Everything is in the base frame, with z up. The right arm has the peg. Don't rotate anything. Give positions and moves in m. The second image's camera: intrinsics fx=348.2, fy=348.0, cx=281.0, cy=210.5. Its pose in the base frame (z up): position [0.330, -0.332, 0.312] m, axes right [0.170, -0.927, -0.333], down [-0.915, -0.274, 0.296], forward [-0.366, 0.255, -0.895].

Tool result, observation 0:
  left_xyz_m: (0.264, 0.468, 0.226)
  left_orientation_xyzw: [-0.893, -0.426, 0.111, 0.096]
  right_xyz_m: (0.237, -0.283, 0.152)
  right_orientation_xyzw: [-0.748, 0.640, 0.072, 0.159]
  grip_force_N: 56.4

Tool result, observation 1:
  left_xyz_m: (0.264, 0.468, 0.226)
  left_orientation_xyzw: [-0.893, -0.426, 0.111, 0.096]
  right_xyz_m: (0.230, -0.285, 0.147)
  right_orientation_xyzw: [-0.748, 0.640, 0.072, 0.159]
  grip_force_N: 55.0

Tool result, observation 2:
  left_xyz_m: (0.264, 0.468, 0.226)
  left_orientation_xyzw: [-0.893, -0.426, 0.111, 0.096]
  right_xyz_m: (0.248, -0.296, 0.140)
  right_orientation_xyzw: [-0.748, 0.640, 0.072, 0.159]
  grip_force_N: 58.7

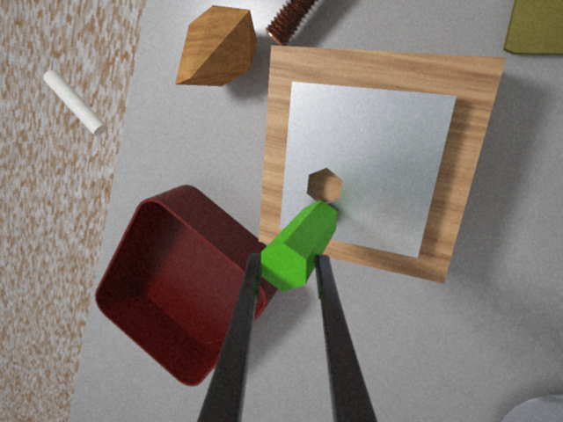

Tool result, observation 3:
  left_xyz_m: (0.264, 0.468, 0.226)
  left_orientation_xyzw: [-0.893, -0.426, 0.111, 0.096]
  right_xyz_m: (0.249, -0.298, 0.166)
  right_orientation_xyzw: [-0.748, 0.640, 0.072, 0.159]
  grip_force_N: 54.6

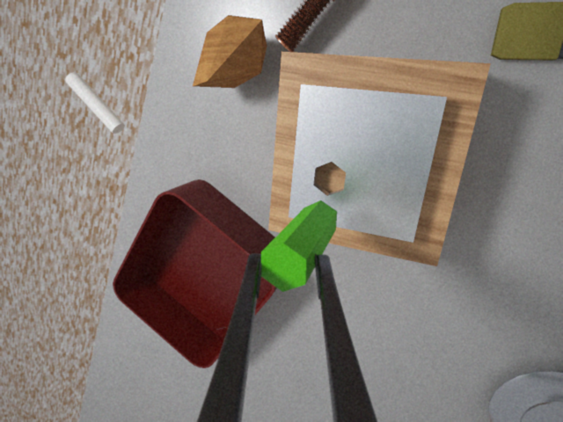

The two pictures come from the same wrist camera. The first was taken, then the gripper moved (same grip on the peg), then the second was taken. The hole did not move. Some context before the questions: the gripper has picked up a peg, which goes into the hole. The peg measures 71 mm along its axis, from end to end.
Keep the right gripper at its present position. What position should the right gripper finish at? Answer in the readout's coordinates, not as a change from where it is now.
(0.249, -0.298, 0.166)
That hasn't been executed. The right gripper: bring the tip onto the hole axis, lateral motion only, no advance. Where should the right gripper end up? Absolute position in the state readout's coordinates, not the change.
(0.267, -0.293, 0.166)
